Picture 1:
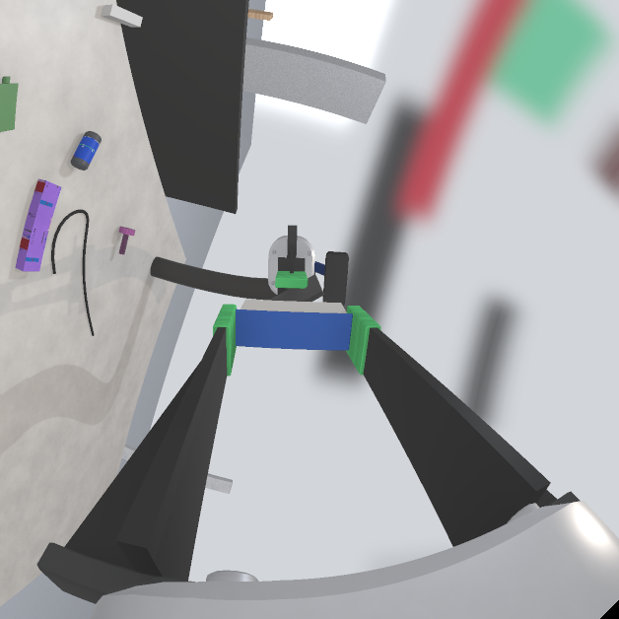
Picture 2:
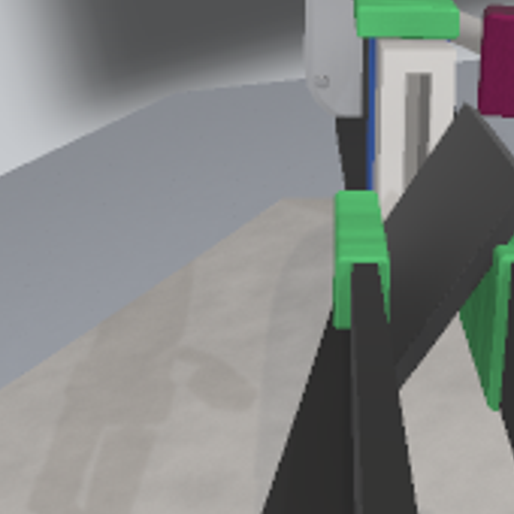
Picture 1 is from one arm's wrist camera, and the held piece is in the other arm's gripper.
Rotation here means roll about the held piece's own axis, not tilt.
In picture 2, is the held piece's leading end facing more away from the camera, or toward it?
away
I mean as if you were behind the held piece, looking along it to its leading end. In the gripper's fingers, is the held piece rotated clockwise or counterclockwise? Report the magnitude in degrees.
32° clockwise
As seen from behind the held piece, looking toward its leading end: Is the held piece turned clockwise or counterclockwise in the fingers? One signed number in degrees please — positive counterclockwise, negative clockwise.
-32
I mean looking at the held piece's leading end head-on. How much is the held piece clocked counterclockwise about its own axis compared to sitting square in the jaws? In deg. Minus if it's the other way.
32
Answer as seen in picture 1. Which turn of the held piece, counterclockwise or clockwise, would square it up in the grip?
clockwise
